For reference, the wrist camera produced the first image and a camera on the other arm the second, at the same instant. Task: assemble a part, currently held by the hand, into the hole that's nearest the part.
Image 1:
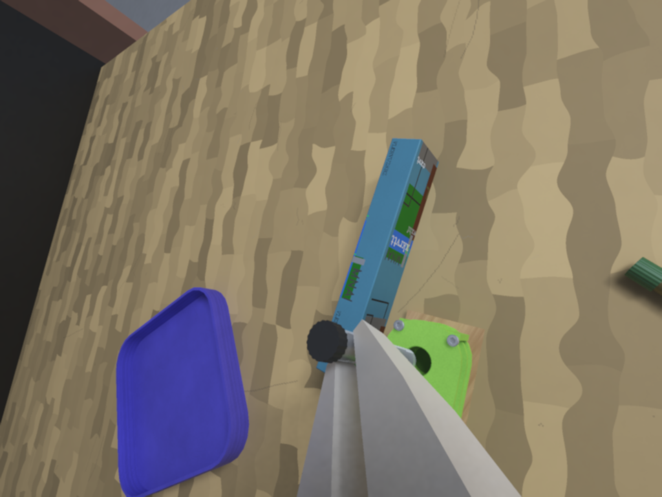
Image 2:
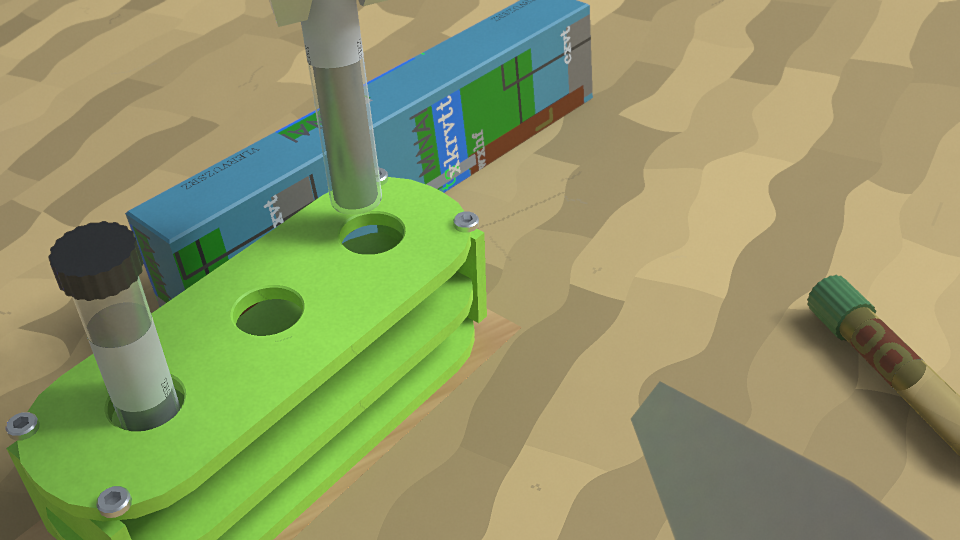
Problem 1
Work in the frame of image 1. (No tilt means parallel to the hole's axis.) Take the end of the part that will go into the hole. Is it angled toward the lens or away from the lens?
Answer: Toward the lens
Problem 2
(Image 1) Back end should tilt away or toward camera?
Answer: toward
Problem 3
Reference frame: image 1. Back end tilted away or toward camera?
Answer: away
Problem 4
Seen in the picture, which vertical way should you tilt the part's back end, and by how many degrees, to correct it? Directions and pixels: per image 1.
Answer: Down, 9°
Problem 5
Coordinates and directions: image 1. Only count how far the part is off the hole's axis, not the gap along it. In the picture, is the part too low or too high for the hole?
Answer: It's too high in the picture.
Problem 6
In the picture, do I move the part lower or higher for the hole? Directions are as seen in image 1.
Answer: Move it lower in the picture.
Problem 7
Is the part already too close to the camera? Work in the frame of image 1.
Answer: No
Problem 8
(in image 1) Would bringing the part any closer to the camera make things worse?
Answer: No
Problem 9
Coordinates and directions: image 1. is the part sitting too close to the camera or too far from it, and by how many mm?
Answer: too far from the camera, 3 mm
